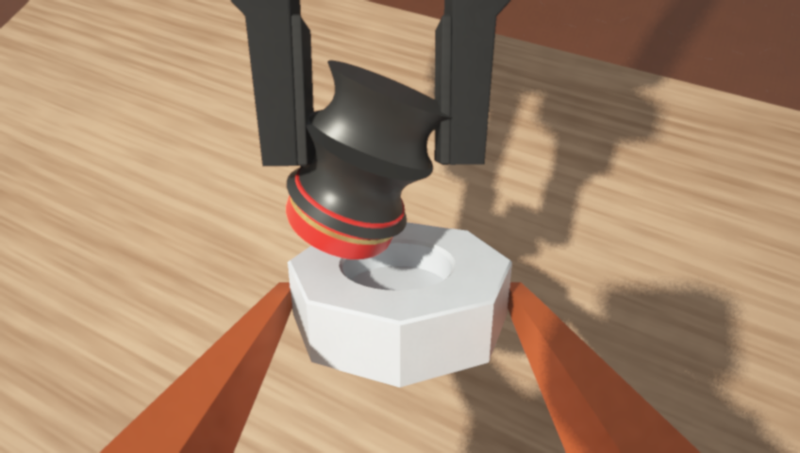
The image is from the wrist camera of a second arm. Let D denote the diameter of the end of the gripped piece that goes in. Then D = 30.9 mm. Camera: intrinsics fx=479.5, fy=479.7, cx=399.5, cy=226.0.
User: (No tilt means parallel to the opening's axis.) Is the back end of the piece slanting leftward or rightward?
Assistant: It slants rightward.

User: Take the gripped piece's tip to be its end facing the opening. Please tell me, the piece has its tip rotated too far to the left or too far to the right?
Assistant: Too far to the left.

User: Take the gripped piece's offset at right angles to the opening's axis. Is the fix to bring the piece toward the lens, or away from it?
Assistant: Toward the lens, 2.3 mm.

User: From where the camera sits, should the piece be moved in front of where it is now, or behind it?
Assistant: in front

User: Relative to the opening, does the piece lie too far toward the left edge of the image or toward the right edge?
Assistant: It lies too far toward the left edge.

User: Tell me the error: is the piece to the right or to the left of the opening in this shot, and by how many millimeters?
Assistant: To the left, 16.5 millimeters

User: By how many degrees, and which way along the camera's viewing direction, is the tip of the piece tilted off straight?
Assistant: 12° away from the camera

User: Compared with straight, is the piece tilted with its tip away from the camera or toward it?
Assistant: It's tilted with its tip away from the camera.
